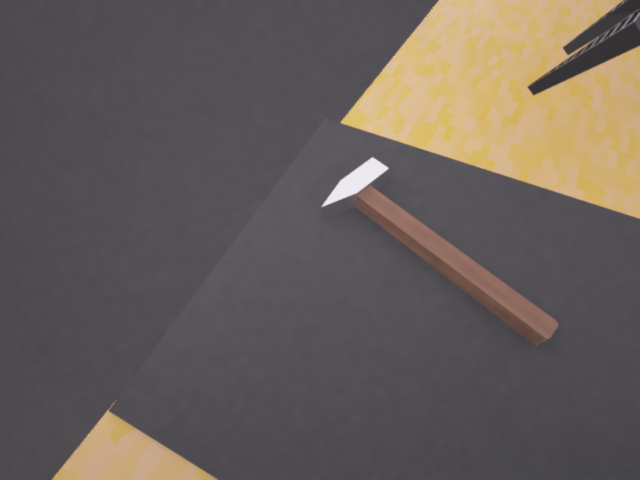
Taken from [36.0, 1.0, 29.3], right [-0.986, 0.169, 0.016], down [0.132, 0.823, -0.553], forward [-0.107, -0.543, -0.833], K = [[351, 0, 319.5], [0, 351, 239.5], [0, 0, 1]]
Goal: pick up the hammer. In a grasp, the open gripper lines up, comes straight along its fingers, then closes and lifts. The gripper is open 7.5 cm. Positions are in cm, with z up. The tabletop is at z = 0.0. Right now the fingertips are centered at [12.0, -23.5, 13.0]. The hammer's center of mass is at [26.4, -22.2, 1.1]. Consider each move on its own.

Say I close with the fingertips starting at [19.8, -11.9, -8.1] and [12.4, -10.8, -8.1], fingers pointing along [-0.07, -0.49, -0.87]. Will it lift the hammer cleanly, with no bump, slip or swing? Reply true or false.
false

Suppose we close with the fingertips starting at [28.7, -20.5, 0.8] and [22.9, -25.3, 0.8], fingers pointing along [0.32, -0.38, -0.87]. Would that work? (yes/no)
yes

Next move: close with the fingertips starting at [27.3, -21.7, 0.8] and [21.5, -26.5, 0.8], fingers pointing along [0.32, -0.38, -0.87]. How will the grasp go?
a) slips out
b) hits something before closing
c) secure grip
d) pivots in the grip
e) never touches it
b
